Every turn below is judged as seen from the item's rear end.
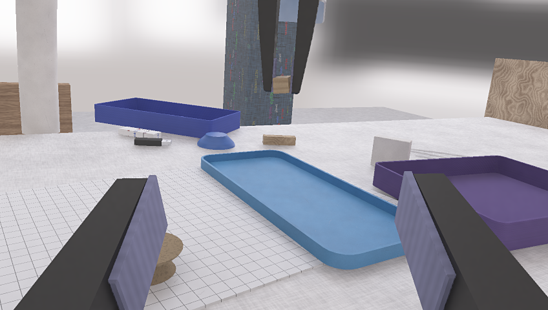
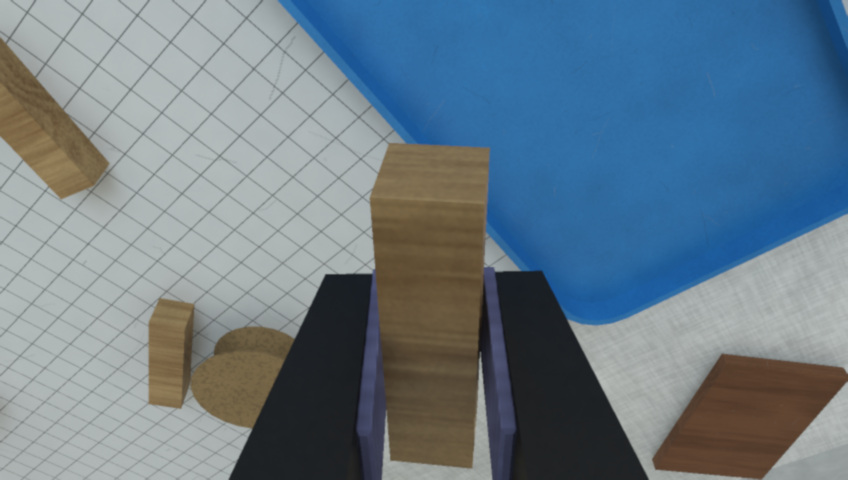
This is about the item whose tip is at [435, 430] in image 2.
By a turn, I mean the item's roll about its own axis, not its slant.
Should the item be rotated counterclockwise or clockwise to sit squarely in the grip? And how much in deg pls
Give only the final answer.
Counterclockwise, 7 degrees
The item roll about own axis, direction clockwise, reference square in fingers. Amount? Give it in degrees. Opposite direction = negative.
7
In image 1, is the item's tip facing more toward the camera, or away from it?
Toward
